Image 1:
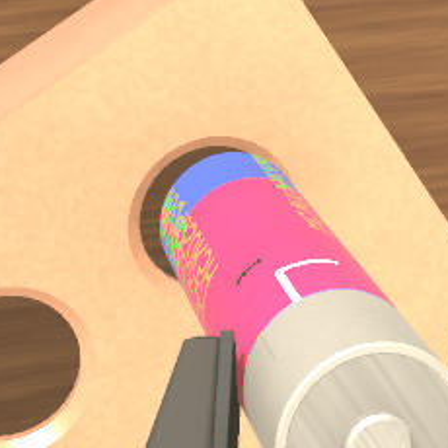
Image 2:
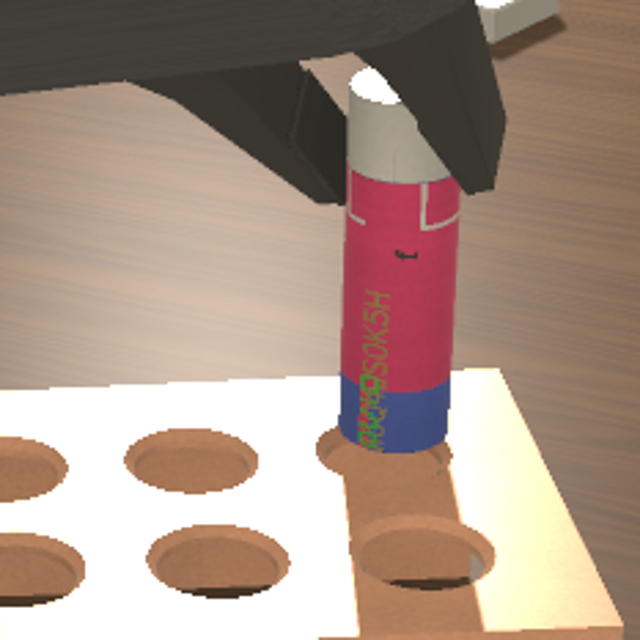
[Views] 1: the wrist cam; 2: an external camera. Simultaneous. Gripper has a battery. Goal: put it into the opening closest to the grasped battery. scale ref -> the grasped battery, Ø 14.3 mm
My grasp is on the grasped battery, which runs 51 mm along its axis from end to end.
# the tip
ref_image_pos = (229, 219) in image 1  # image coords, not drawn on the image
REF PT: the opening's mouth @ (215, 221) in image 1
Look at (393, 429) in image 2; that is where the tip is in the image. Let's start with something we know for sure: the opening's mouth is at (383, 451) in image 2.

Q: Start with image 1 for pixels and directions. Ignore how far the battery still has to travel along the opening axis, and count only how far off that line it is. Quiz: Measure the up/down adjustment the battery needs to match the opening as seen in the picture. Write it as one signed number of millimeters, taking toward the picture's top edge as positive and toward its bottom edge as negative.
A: -1.1 mm
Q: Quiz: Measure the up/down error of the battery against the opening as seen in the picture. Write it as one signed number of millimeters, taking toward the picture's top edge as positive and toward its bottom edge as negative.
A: +1.1 mm
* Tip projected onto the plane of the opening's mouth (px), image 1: (223, 210)
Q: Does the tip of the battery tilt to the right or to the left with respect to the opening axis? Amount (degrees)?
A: 0 deg
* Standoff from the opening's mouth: 3.1 mm
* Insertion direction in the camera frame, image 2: [0.07, 0.90, 0.42]
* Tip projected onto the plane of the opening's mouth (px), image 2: (392, 449)
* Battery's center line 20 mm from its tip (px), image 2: (398, 295)
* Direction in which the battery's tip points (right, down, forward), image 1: [-0.28, -0.11, 0.95]
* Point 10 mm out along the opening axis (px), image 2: (385, 385)
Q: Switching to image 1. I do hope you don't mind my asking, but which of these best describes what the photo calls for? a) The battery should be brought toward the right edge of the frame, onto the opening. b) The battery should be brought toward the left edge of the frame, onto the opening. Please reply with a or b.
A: b
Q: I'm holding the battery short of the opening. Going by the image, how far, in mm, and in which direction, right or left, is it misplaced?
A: 0.8 mm, right
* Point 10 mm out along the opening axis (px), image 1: (235, 253)
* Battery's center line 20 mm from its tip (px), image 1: (275, 290)
